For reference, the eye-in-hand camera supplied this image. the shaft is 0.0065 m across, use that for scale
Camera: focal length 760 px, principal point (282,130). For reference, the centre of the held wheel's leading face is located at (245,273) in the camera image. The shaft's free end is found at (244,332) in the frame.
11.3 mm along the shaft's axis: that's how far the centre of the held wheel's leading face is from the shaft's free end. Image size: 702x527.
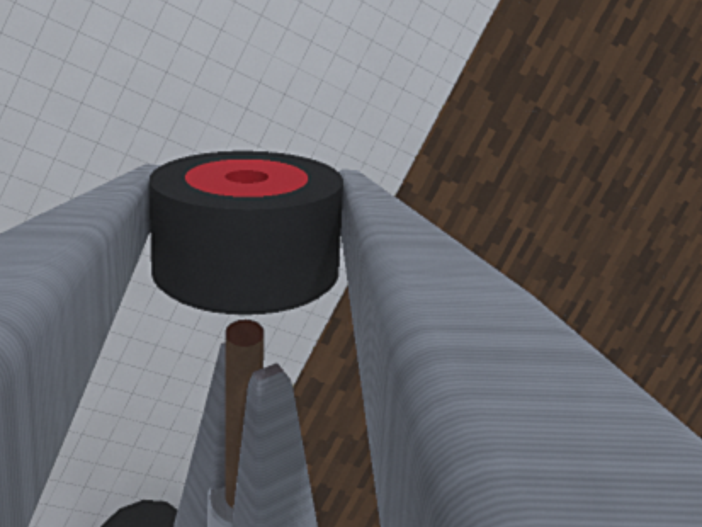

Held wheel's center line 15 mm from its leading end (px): (246,181)
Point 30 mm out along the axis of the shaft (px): (247,173)
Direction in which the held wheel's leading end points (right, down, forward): [-0.02, 0.97, 0.24]

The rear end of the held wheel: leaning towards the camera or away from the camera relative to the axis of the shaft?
Away

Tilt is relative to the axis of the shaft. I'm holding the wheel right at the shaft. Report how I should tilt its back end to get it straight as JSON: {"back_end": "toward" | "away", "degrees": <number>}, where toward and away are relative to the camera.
{"back_end": "toward", "degrees": 13}

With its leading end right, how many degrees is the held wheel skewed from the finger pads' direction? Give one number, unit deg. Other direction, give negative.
0
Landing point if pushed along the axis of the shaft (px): (244,328)

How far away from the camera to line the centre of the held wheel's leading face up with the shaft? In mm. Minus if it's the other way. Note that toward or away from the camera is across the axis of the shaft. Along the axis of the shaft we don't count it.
-1.0
